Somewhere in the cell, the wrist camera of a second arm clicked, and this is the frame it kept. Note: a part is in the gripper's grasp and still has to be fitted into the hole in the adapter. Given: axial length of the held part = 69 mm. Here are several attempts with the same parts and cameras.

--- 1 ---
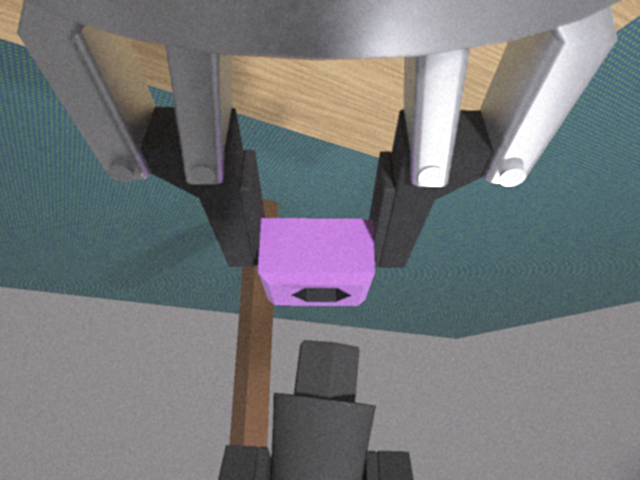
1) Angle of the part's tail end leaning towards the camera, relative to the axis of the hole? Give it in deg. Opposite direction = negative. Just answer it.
-5
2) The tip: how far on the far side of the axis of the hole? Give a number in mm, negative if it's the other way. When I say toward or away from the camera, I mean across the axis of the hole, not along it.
-3
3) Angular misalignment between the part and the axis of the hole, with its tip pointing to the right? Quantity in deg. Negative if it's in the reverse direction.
+6
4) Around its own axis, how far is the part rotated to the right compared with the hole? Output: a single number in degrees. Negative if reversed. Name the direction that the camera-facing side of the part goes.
-23
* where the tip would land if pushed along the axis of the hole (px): (329, 292)

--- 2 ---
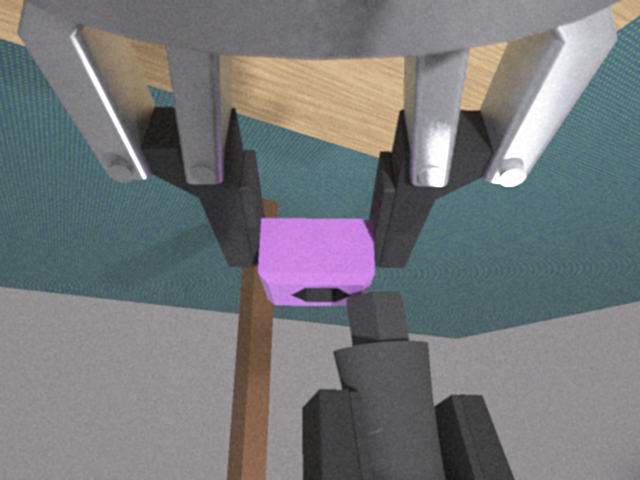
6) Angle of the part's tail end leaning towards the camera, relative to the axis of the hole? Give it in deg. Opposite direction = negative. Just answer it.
-1
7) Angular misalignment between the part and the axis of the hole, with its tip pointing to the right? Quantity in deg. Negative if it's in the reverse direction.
-7
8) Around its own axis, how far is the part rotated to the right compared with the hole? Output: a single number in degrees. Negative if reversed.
+21
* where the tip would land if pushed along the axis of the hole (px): (373, 294)

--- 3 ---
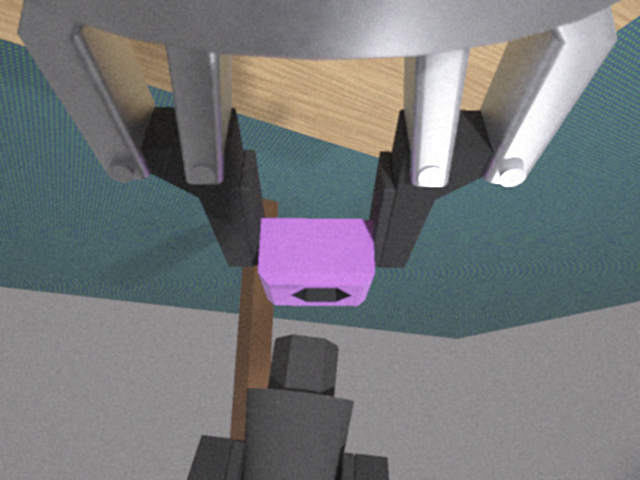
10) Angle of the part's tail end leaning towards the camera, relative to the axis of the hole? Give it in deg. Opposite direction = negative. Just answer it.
+1
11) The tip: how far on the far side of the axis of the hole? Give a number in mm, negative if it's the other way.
-2
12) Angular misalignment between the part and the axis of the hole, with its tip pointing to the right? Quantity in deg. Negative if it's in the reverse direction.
+6
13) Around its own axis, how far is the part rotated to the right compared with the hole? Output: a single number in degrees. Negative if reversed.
+5
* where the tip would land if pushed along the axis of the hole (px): (308, 292)

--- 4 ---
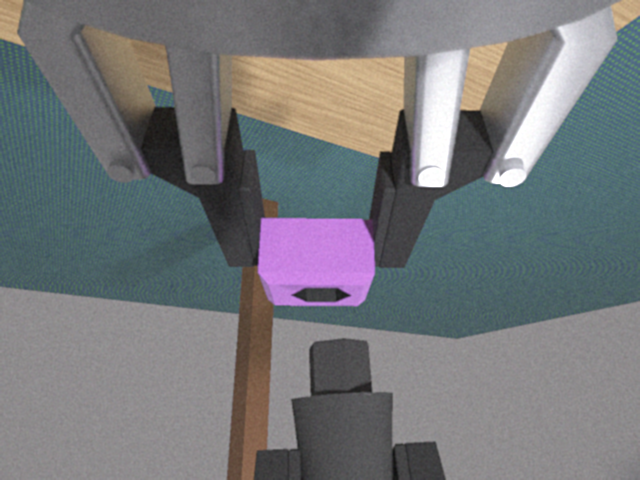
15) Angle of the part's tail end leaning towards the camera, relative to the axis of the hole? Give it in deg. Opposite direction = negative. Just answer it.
0
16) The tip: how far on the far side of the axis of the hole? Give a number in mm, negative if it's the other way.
+1
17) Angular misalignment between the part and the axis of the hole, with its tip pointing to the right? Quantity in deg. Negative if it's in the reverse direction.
-3
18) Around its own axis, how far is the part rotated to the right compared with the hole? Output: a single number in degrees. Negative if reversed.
-21
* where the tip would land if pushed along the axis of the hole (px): (337, 296)

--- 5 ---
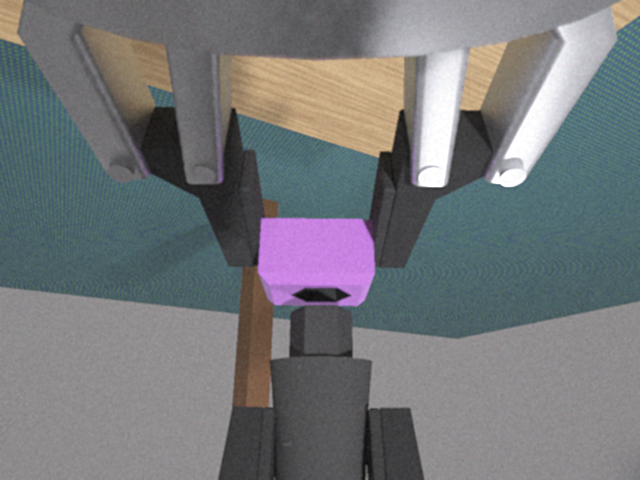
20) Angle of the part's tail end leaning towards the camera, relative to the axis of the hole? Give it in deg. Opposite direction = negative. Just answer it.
0
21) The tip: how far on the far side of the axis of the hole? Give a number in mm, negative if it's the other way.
0
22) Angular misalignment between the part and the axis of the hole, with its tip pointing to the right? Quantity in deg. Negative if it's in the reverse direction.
0
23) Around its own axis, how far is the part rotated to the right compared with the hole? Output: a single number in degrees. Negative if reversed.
0
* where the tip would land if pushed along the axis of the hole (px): (321, 295)

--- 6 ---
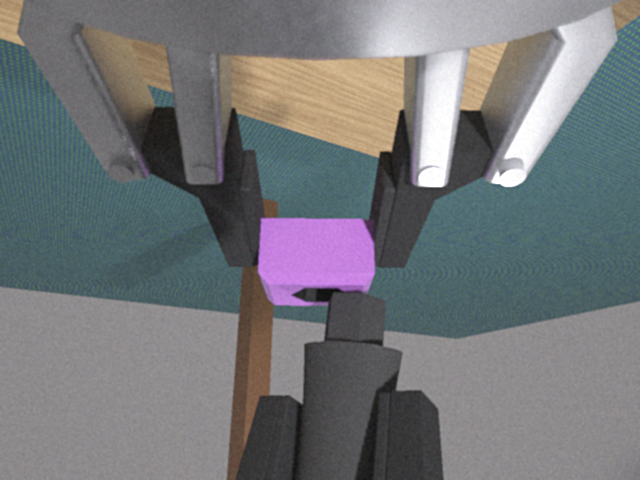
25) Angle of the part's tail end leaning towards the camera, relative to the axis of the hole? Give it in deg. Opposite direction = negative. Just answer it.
+1
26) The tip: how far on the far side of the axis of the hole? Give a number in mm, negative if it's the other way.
0
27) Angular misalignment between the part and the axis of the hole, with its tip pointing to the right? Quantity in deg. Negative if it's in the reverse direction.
+7
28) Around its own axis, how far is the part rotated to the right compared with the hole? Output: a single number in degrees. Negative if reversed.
-24
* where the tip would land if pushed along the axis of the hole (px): (356, 295)

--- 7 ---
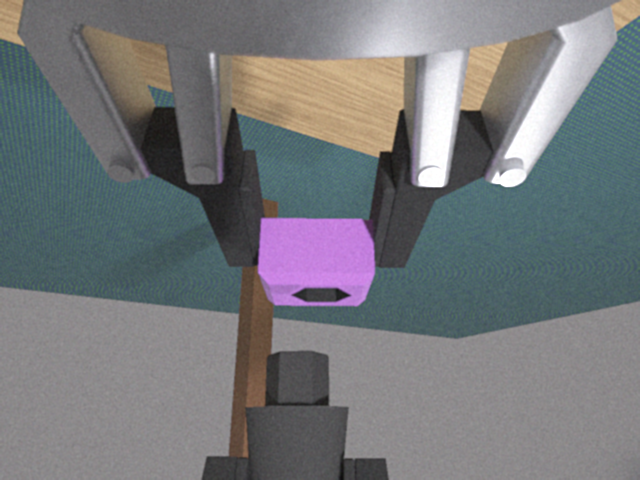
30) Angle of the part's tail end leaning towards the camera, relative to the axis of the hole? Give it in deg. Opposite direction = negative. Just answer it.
0
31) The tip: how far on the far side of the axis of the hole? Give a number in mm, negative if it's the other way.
+3
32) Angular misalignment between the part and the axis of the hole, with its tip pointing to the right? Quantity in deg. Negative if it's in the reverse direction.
-1
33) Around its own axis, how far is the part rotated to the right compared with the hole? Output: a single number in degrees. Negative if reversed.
-1
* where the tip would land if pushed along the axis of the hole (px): (299, 298)

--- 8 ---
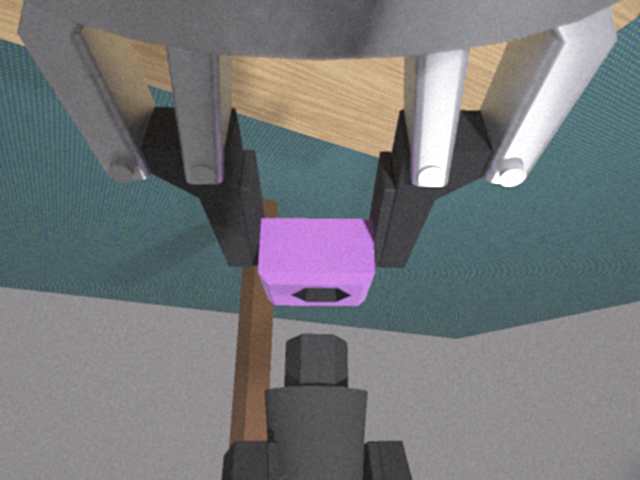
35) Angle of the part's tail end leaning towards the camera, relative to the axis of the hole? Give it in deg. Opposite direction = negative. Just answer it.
+4
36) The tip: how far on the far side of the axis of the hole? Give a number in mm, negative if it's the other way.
+2
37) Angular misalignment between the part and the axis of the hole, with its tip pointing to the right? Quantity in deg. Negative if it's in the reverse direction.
0
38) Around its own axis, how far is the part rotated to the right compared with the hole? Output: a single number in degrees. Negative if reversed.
+2
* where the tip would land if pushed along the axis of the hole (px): (317, 297)
